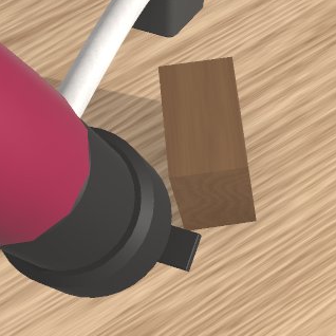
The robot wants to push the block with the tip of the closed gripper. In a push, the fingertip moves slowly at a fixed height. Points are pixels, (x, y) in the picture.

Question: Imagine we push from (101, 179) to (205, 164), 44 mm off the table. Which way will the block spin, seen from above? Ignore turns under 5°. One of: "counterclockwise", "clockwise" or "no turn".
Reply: counterclockwise
